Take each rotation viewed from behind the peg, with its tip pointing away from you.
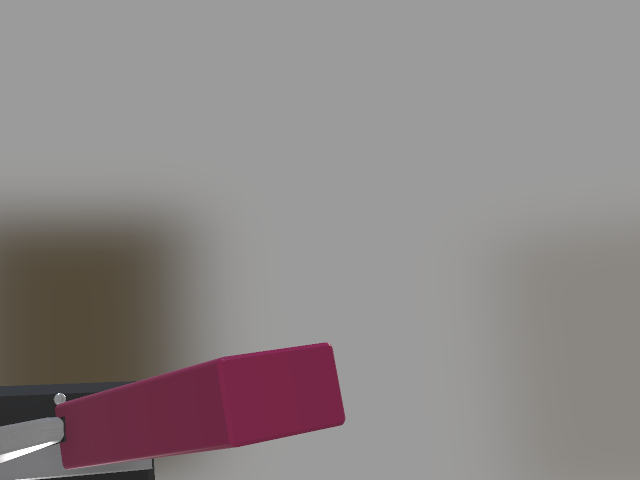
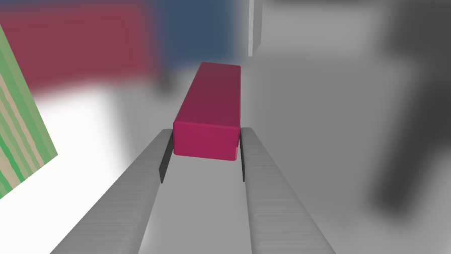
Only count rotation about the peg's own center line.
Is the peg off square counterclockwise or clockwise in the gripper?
clockwise

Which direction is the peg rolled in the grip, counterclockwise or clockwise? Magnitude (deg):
clockwise, 6°
